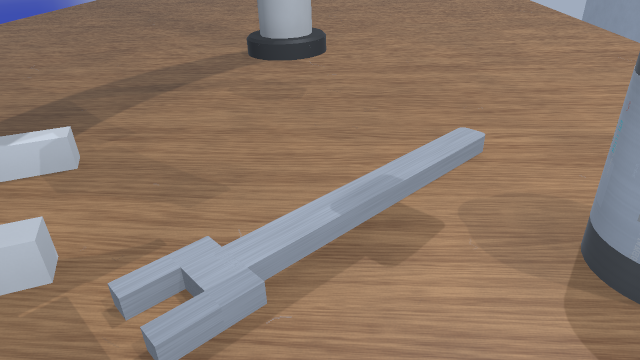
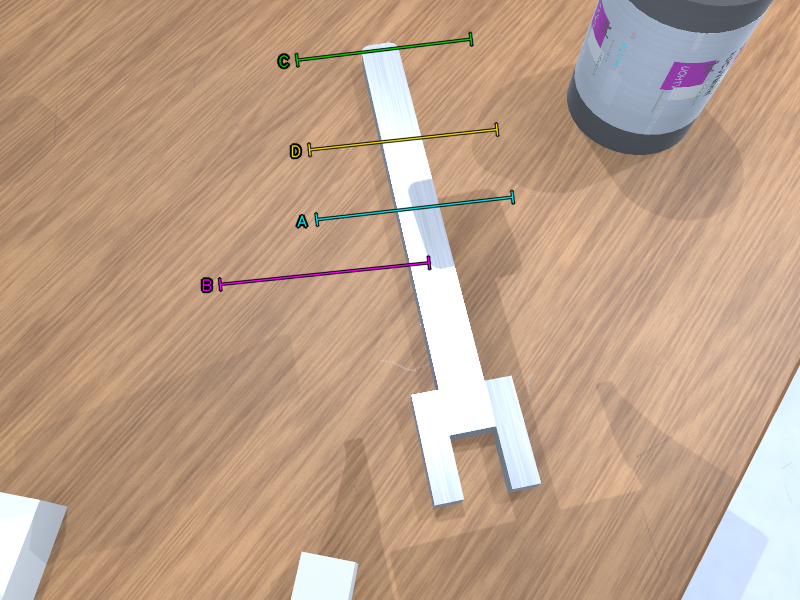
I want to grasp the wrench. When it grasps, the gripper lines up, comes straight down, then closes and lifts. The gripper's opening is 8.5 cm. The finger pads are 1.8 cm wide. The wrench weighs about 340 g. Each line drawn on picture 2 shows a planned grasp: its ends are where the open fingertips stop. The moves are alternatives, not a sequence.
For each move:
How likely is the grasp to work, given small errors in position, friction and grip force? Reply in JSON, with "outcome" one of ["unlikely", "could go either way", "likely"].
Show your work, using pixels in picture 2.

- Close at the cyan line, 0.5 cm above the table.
Open fingertips: [316, 219] and [512, 197]
Way in: clear.
The fingers overlap it by 0.6 cm from their tips.
Width at the pads: 1.8 cm
Once gripped, the pads press on it head-on.
Weight: about 340 g
Center of mass: [429, 262], 2.6 cm horizontally from the middle of where it's gripped
The pads can hold that.
Answer: {"outcome": "likely"}

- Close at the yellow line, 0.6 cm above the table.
Open fingertips: [309, 149] and [496, 129]
Way in: clear.
The fingers overlap it by 0.5 cm from their tips.
Width at the pads: 1.7 cm
Once gripped, the pads press on it head-on.
Weight: about 340 g
Center of mass: [429, 262], 6.3 cm horizontally from the middle of where it's gripped
The pads can hold that.
Answer: {"outcome": "likely"}
